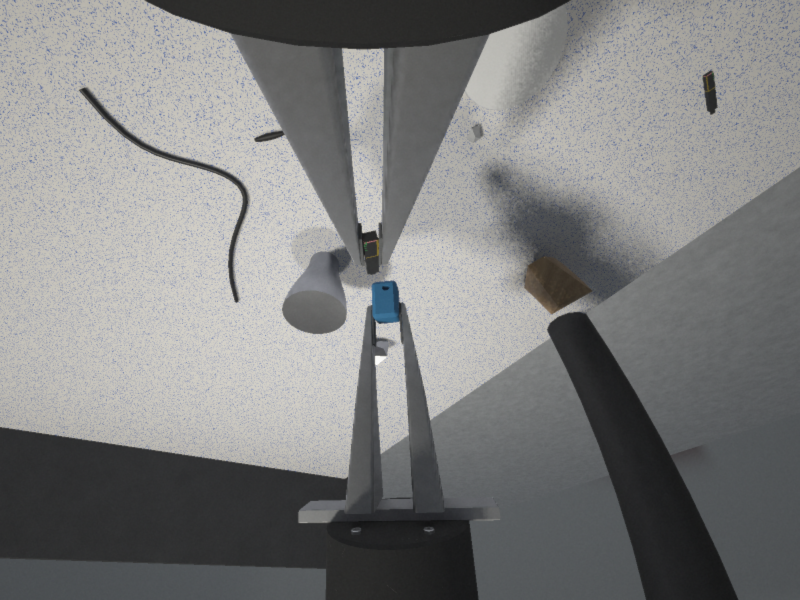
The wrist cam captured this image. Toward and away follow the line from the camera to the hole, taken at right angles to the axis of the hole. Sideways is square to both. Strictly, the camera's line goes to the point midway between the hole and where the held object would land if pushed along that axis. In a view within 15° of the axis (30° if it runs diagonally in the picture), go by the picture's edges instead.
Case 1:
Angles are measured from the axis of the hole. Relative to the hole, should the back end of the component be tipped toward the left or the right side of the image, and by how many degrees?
Toward the left side, 7 degrees
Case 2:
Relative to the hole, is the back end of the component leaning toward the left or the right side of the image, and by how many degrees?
Toward the right side, 7 degrees
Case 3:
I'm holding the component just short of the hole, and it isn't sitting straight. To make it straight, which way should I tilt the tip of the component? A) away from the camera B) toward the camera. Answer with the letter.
B
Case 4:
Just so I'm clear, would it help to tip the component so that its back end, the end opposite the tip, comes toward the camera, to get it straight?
No
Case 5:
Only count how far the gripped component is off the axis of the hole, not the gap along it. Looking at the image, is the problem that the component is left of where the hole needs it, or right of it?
It's left of it.
